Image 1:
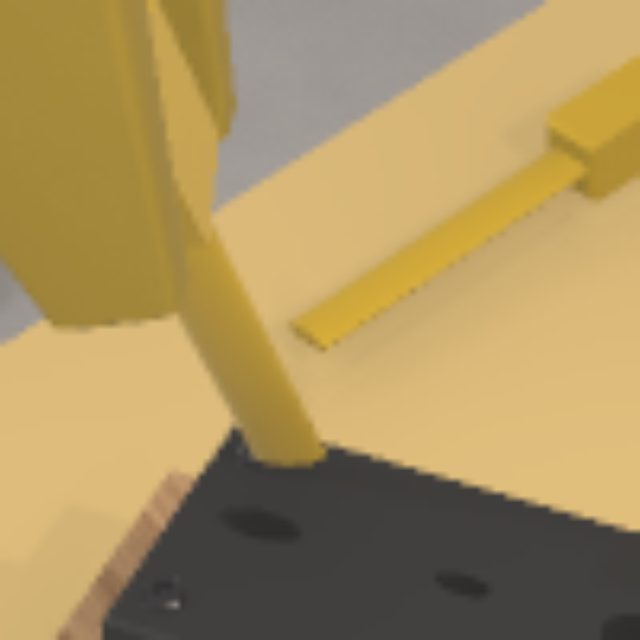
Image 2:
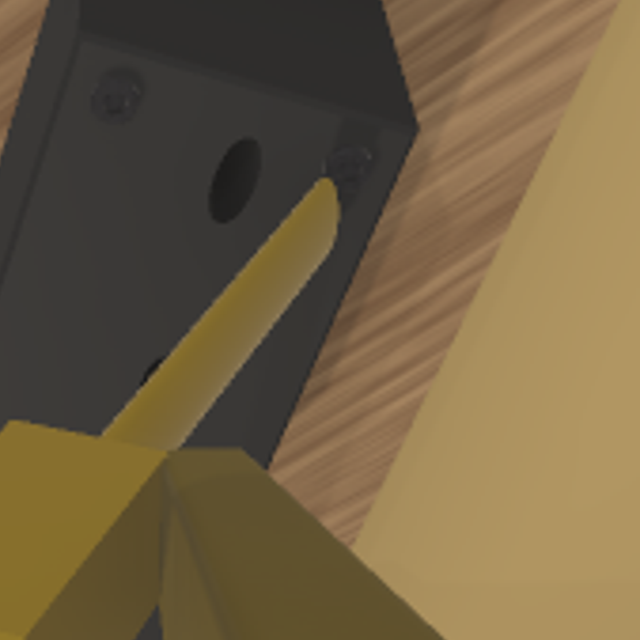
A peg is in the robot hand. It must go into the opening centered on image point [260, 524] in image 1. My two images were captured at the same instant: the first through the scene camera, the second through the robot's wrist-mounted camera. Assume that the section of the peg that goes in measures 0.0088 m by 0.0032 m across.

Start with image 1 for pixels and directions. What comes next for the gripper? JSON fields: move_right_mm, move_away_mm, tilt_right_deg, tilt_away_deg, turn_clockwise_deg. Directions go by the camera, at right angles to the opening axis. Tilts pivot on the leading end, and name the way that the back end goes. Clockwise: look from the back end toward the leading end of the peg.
{"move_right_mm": -4.4, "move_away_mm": -8.0, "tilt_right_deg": 10, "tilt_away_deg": 20, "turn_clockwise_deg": 18}
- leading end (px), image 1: (290, 453)
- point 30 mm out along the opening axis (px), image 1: (236, 333)
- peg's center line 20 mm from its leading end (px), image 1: (251, 380)
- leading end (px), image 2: (323, 217)
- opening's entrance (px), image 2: (234, 181)
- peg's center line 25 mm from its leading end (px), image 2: (245, 314)
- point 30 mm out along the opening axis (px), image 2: (249, 333)
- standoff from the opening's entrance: 3.0 mm
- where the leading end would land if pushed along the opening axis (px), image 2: (320, 203)
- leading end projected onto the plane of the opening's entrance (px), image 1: (292, 472)
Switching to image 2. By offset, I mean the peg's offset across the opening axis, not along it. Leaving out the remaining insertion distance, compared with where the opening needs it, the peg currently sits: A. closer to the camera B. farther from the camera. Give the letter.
B
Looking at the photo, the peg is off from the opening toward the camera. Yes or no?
No
